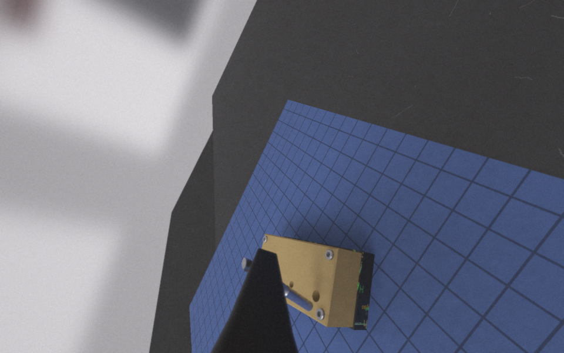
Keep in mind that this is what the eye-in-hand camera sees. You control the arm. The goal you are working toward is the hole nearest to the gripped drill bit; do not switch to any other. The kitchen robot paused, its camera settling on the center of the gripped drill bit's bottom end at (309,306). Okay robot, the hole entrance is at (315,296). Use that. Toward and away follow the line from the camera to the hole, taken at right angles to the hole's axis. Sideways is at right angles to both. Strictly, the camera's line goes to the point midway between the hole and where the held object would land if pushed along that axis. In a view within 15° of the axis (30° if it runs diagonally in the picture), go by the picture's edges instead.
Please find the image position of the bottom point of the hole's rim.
(315,302)
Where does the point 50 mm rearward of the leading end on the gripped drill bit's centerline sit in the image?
(264,276)
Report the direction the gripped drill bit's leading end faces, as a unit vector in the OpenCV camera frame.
[0.52, 0.62, 0.59]
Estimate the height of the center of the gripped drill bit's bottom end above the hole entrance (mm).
9.8 mm
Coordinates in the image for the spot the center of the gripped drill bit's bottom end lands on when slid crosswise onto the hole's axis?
(304,295)
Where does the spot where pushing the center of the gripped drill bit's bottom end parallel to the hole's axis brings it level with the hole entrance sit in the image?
(320,307)
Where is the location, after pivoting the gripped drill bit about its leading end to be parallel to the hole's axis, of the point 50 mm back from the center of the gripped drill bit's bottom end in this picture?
(236,302)
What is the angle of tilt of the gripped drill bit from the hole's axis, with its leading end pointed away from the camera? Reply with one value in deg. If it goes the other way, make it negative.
21
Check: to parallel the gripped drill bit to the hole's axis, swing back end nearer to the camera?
No
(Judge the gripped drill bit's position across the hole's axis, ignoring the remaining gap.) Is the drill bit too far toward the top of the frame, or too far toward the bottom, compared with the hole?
Too far toward the bottom
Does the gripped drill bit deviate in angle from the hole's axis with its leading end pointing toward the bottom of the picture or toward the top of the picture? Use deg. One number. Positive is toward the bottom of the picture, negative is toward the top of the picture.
15
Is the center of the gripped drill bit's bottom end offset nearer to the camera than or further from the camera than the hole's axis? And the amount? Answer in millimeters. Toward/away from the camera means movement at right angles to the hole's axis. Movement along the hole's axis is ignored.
Nearer, 4.9 mm
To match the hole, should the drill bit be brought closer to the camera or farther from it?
Farther
